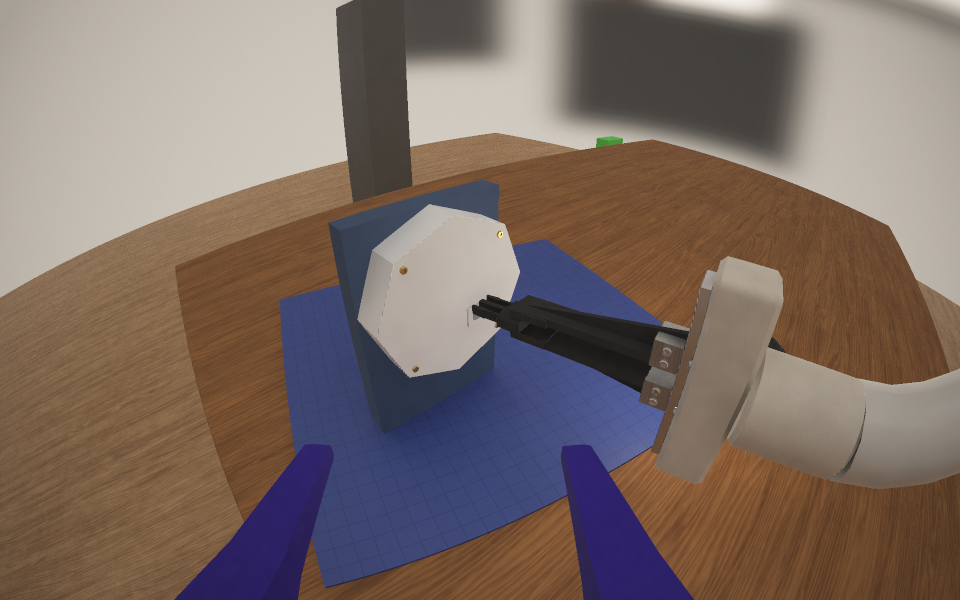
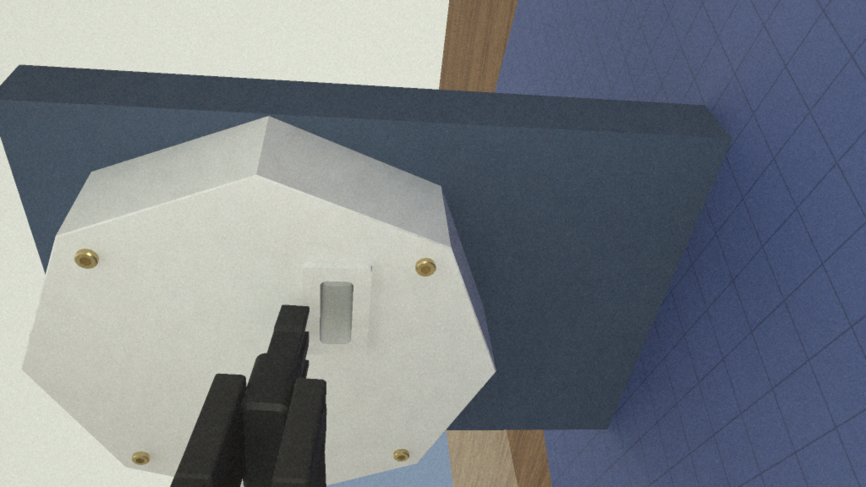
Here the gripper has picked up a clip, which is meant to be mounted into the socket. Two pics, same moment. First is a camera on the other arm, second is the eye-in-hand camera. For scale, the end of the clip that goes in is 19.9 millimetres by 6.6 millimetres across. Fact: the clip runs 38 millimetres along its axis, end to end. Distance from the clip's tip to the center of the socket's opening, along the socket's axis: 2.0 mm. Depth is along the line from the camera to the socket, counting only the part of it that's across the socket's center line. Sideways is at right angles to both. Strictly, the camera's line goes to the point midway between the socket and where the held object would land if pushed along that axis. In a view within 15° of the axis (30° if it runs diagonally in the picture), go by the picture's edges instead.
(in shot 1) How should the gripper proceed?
Swing the clip's back end 11 degrees down in the image and 4 degrees towards the camera, pivoting on its leading end. Move the clip 2.6 mm down in the image and 10.9 mm away from the camera. Then guide it straight in.
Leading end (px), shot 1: (480, 303)
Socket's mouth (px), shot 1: (484, 310)
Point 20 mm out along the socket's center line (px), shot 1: (504, 323)
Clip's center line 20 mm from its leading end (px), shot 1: (504, 312)
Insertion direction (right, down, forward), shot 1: [-0.65, -0.41, 0.64]
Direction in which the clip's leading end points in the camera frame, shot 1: [-0.77, -0.27, 0.57]
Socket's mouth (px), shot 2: (336, 313)
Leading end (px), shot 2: (295, 336)
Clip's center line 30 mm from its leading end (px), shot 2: (272, 422)
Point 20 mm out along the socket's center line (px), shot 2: (333, 378)
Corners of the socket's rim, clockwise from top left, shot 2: (320, 281), (353, 281), (350, 344), (319, 343)
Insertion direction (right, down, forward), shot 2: [-0.08, -0.63, 0.77]
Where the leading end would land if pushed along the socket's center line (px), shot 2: (296, 330)
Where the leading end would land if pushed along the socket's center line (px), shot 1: (478, 302)
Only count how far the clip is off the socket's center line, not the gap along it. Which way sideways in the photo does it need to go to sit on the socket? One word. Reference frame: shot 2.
right
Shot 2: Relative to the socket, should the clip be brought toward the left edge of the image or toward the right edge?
It should be brought toward the right edge.
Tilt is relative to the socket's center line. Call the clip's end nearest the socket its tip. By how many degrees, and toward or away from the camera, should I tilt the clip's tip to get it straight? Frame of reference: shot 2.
10 degrees, toward the camera.
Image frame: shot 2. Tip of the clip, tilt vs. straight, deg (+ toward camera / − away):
-10°
